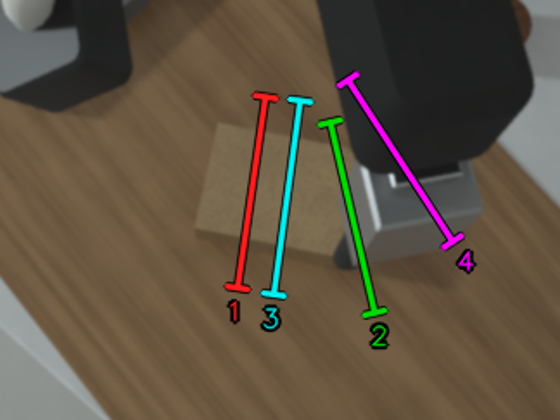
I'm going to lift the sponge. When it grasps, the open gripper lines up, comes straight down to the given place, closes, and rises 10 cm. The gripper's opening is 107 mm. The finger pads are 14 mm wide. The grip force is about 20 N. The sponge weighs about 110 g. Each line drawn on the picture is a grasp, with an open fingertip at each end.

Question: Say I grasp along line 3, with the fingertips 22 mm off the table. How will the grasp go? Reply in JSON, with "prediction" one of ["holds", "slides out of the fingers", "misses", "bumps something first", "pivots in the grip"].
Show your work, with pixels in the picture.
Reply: Open fingertips: [273, 294] and [300, 100]
Way in: clear.
The fingers overlap it by 3 mm from their tips.
Width at the pads: 58 mm
Once gripped, the pads press on it head-on.
Weight: about 110 g
Center of mass: [289, 197], 2 mm horizontally from the middle of where it's gripped
The pads can hold that.
Answer: {"prediction": "holds"}
